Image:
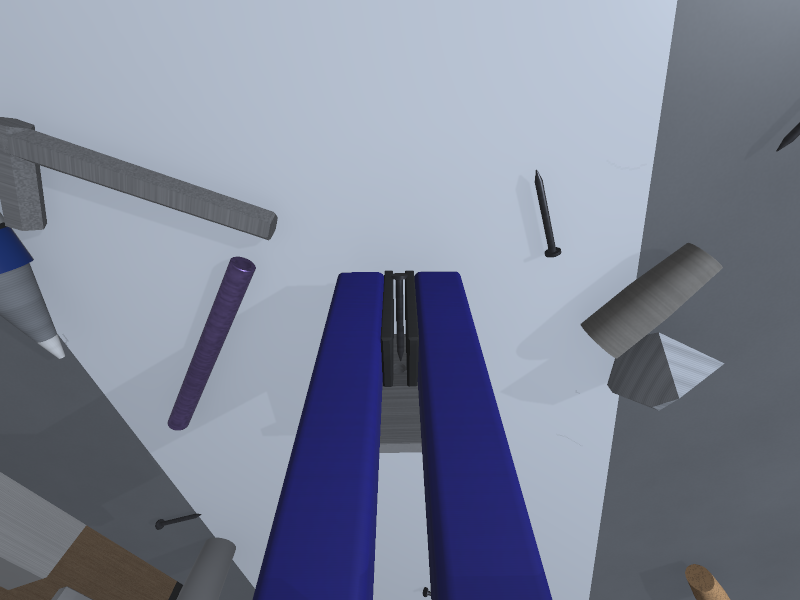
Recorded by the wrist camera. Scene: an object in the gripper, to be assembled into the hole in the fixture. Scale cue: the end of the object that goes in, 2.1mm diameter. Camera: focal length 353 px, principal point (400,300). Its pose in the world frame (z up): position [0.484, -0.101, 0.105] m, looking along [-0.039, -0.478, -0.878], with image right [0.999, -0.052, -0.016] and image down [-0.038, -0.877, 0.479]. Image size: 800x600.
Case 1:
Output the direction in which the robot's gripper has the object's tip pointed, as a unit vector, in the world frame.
[-0.03, -0.97, 0.22]
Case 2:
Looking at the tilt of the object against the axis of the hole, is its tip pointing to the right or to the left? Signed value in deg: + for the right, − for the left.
-2
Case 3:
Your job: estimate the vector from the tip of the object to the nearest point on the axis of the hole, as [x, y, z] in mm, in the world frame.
[-1.1, 0.0, -1.9]
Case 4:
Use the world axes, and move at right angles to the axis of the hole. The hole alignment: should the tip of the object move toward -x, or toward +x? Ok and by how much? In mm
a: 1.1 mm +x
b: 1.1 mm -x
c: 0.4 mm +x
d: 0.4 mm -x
b
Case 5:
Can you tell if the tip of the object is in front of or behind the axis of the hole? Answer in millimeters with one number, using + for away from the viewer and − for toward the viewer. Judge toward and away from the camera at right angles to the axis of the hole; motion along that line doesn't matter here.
-2.0
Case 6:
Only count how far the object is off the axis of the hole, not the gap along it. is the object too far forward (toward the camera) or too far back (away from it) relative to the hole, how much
too far forward, 2.0 mm
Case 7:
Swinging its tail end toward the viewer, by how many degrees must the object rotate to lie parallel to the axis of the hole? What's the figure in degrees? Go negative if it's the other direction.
+13
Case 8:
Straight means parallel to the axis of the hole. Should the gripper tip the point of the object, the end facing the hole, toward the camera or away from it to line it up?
Away from it
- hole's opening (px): (398,368)
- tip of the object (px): (400,361)
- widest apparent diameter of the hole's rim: 16 px
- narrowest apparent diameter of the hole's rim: 10 px
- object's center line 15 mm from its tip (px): (399,312)
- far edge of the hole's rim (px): (397,363)
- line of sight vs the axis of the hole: 51°
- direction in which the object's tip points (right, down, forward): [0.02, 0.96, 0.27]
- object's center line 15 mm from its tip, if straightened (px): (397,317)
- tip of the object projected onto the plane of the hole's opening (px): (401,372)
